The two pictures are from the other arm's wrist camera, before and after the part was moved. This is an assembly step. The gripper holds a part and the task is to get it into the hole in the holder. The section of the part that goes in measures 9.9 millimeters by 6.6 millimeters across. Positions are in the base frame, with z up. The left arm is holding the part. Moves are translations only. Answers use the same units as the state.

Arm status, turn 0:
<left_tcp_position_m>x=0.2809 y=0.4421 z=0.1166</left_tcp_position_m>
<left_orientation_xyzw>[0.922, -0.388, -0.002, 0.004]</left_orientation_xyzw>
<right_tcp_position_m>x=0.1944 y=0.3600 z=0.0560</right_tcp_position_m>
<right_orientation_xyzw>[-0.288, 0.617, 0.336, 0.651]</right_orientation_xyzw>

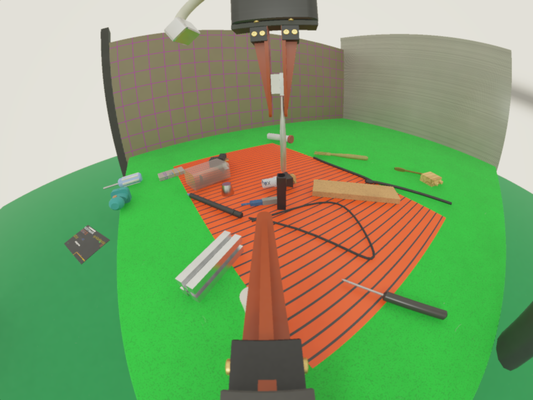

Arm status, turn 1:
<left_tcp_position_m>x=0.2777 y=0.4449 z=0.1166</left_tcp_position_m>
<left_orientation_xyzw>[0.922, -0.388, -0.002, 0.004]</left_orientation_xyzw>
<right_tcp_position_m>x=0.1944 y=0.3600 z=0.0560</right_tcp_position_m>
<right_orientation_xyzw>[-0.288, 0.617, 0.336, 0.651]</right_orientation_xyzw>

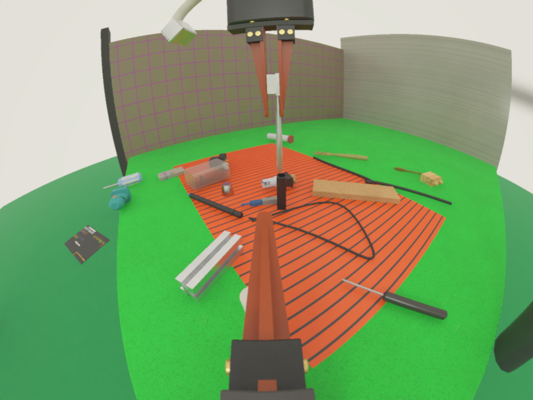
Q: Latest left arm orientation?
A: [0.922, -0.388, -0.002, 0.004]
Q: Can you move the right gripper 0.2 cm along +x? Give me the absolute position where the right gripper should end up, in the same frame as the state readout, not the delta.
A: x=0.1964 y=0.3600 z=0.0560
